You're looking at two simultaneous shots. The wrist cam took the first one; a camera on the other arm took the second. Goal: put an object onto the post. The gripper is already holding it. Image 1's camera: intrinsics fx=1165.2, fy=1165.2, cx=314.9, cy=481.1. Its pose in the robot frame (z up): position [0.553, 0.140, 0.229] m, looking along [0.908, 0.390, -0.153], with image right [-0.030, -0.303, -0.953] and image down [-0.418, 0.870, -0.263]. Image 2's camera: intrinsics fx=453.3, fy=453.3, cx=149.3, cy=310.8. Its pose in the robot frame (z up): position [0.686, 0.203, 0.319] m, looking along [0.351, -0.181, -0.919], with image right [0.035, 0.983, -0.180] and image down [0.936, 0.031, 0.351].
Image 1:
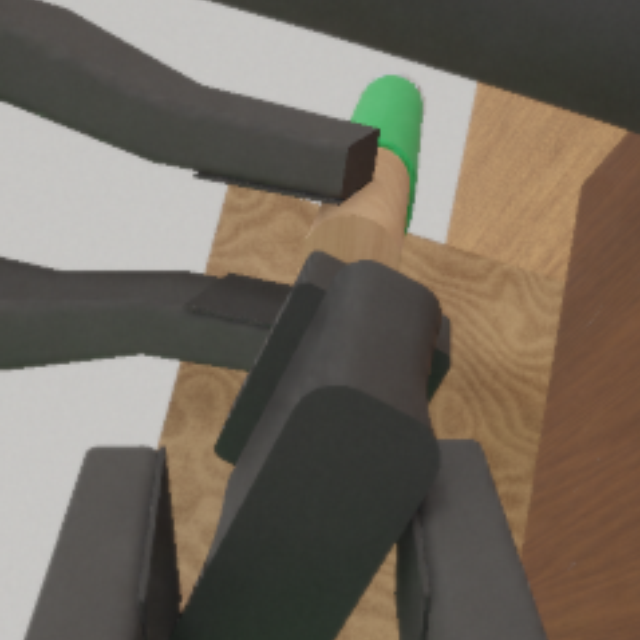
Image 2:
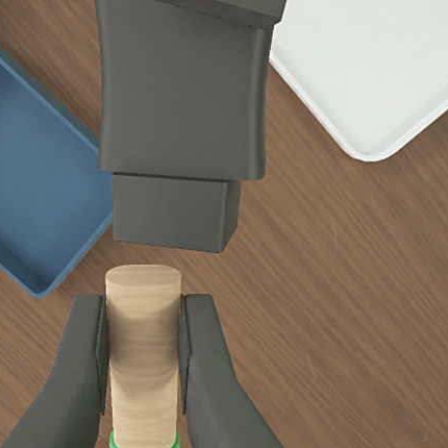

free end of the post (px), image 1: [347, 282]
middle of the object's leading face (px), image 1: [339, 365]
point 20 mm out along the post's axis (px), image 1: [336, 325]
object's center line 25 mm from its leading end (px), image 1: [322, 436]
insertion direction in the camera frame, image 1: [0.10, -0.43, 0.90]
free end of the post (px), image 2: [143, 274]
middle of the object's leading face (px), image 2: [177, 233]
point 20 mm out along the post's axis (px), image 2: [142, 198]
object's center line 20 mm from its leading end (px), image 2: [180, 150]
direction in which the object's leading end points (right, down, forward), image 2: [0.00, 0.88, 0.47]
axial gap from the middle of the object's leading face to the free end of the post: 11.0 mm
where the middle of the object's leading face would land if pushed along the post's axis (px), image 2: [176, 273]
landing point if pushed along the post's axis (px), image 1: [345, 340]

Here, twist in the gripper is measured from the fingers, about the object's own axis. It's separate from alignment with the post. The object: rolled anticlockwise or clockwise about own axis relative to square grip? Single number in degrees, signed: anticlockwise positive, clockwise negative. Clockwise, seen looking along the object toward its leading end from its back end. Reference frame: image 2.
-27

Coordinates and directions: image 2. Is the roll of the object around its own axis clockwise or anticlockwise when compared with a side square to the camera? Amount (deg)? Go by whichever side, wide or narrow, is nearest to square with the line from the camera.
16° clockwise

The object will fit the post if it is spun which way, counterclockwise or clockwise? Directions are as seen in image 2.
counterclockwise

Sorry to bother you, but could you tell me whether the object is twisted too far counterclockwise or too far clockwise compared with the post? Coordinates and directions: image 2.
Clockwise

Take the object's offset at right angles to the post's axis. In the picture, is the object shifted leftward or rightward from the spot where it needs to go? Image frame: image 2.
It's shifted rightward.

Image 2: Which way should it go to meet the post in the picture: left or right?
Left

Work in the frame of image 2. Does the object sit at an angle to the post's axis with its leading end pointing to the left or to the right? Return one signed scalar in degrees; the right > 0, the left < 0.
0
